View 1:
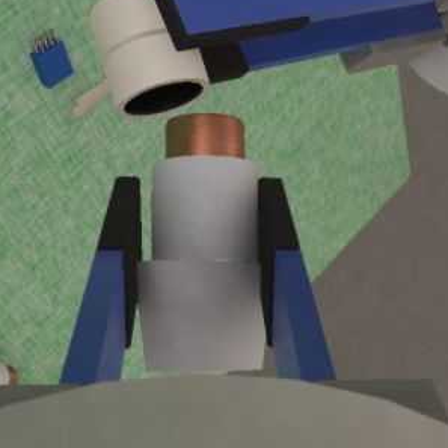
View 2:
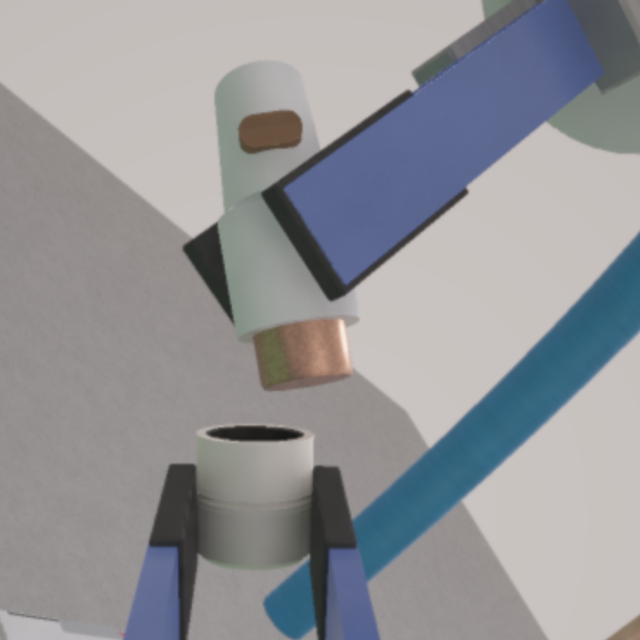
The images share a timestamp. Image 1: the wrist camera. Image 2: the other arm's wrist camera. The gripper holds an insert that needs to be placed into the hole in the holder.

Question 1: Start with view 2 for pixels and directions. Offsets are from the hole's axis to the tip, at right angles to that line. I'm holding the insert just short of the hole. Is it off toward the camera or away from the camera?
It's off toward the camera.

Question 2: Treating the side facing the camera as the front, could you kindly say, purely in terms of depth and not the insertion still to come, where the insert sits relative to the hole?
In front of it

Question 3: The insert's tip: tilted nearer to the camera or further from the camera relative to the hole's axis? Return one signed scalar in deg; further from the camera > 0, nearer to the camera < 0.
-13

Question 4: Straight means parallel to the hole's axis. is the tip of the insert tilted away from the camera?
no

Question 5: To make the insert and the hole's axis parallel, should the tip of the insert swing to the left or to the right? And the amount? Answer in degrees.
Left, 11°

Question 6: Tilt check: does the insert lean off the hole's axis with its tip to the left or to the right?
Right

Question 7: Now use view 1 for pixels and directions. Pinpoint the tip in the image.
[205, 122]

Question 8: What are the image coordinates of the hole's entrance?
[163, 99]

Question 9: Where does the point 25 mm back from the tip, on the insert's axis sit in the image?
[205, 235]

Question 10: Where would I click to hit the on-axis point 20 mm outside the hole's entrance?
[188, 181]

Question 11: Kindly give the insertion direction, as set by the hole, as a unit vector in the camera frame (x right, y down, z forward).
[-0.30, -0.95, 0.13]

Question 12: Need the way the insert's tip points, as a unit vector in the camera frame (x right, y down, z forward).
[-0.01, -0.99, 0.12]

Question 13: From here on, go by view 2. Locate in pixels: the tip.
[307, 382]

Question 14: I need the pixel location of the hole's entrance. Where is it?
[255, 433]

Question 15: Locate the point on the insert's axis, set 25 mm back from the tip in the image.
[285, 248]

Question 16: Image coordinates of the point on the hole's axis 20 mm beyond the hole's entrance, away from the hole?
[256, 325]

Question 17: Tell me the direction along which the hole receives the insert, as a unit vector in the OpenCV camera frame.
[-0.03, 0.97, 0.25]

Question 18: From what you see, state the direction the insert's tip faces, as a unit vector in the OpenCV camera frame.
[0.17, 0.99, 0.03]

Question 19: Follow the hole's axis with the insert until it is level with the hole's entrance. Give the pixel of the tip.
[306, 436]

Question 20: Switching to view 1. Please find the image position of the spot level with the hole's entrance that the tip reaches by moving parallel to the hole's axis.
[192, 80]
